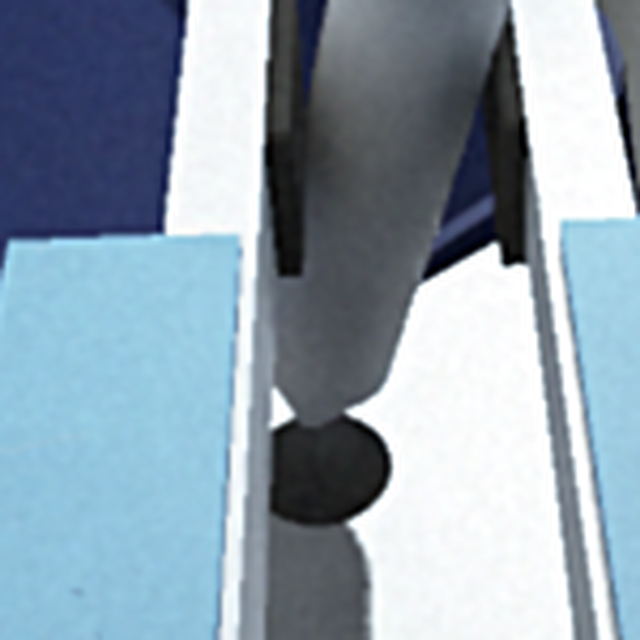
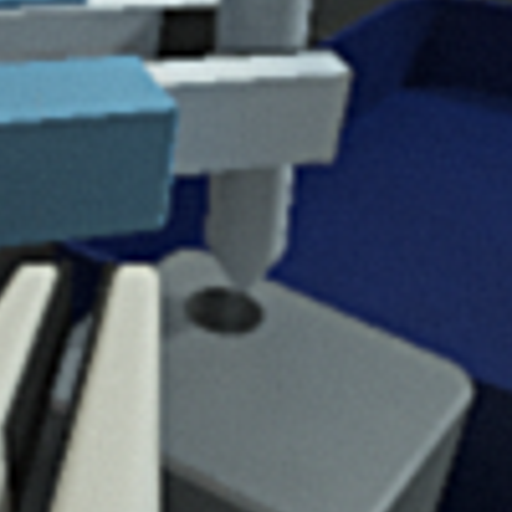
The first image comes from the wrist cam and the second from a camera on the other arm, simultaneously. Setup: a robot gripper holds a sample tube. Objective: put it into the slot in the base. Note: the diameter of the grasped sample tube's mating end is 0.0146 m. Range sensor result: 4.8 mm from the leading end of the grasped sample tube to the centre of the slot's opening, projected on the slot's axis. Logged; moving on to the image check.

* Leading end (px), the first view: [310, 413]
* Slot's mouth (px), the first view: [321, 467]
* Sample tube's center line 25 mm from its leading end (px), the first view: [342, 288]
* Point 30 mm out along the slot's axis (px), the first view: [303, 275]
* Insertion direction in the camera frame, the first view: [0.05, 0.79, 0.61]
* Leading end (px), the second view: [242, 285]
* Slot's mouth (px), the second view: [223, 310]
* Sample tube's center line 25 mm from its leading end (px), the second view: [249, 197]
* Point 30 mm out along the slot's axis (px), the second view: [246, 181]
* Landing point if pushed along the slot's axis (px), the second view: [238, 305]
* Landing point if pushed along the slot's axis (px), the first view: [313, 441]
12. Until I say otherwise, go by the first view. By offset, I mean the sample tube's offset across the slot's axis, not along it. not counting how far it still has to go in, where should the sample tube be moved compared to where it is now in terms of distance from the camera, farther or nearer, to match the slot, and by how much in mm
nearer, 3.8 mm
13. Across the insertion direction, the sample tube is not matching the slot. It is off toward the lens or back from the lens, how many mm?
Back from the lens, 3.8 mm.
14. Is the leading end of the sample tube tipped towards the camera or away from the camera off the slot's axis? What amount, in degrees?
12° away
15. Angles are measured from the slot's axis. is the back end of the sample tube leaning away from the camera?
no
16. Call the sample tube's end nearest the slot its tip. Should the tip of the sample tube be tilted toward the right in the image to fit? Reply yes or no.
yes
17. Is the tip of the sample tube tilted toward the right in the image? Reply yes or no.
no
